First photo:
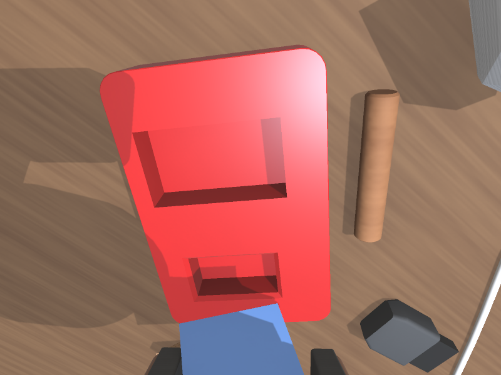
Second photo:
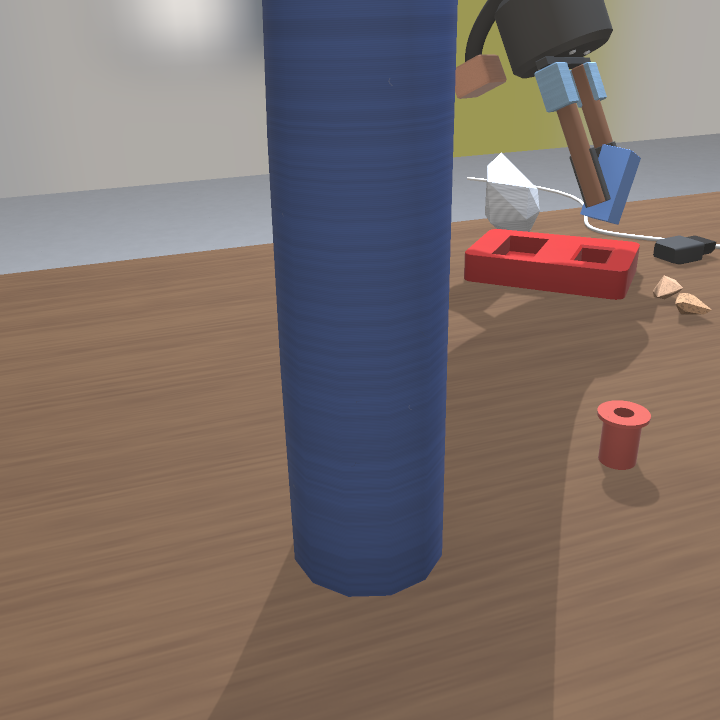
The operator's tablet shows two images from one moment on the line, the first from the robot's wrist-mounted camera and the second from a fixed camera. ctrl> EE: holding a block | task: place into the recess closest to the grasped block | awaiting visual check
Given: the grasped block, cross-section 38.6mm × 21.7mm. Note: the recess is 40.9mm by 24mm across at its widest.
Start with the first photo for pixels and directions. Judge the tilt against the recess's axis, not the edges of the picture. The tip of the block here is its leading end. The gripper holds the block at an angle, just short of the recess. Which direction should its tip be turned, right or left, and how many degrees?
Right, 19 degrees

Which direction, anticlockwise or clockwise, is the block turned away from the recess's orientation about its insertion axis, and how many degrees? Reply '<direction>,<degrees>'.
clockwise,8

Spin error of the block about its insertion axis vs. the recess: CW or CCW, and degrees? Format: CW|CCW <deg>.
CW 8

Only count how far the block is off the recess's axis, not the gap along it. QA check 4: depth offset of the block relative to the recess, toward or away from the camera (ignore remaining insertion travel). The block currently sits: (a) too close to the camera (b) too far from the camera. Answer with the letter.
b

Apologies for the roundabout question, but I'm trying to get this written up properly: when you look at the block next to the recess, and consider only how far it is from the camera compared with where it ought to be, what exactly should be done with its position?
Move it closer to the camera

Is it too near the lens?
No

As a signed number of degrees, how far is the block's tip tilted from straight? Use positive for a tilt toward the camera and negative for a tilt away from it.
+5°

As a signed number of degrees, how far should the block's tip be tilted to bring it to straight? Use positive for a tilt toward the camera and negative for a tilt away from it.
-5°

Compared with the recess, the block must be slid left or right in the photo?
Left

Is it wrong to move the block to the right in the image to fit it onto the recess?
Yes
